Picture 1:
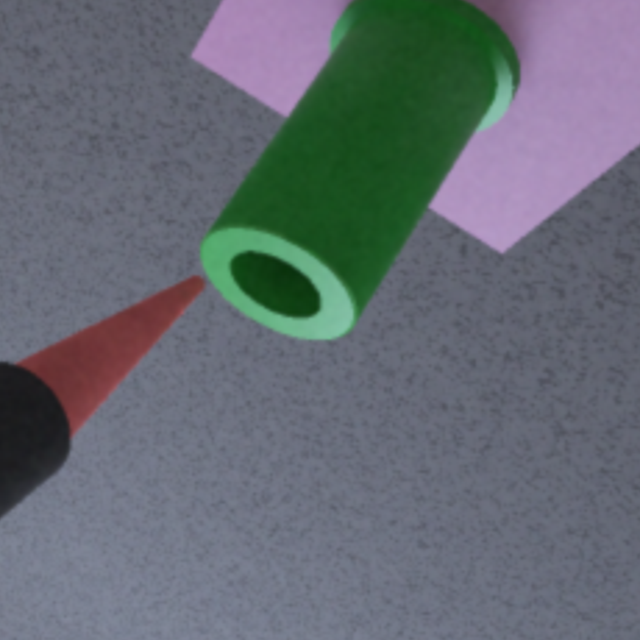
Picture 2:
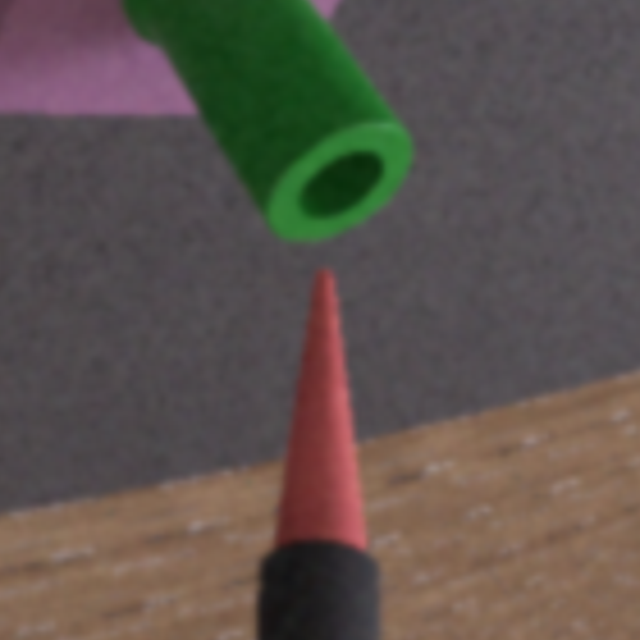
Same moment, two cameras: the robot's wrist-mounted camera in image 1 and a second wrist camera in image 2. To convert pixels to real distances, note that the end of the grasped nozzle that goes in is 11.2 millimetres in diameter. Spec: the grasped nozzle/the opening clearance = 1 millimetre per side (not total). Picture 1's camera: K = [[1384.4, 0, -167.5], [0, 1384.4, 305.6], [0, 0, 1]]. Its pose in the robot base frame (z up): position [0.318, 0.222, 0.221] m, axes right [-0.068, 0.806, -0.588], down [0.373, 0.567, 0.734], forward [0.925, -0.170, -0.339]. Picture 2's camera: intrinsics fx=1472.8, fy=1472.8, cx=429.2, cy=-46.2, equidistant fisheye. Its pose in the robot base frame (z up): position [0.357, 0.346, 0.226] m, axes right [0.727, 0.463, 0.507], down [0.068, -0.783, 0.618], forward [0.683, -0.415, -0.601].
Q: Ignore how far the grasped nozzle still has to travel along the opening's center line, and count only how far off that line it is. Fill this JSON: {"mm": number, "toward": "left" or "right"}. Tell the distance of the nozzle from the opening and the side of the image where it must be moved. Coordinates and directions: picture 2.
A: {"mm": 8.4, "toward": "right"}
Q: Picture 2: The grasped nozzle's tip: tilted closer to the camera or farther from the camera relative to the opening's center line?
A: Farther
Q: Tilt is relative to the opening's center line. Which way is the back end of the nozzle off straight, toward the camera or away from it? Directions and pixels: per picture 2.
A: Toward the camera, by 12.4°.
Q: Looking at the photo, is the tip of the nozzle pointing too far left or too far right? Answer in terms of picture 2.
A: It's pointing too far right.
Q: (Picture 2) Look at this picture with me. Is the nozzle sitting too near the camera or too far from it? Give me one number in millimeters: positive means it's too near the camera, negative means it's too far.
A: -3.5 mm
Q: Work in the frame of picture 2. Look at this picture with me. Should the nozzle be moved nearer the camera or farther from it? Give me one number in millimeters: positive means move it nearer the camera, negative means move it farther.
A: +3.5 mm
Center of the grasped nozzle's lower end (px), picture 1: x=197, y=283
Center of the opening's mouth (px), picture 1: x=274, y=285
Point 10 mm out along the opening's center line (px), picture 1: x=237, y=341
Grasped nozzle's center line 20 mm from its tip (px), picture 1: x=119, y=342
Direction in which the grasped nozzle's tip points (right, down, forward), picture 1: [0.64, -0.37, 0.67]
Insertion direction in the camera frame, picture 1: [0.59, -0.73, 0.34]
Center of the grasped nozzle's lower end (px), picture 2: x=323, y=274
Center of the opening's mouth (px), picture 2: x=341, y=185
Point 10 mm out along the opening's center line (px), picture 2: x=378, y=240
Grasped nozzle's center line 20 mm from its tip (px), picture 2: x=321, y=404
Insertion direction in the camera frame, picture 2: [-0.51, -0.62, 0.60]
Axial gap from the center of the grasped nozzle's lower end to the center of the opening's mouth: 7.9 mm
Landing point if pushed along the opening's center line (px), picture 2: x=295, y=231
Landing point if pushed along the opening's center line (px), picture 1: x=227, y=239
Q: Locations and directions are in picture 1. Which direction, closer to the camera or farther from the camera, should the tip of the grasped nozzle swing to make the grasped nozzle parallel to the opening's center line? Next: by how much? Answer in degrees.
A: 27.4° closer
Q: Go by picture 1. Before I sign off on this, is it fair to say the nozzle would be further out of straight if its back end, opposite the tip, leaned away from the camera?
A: No
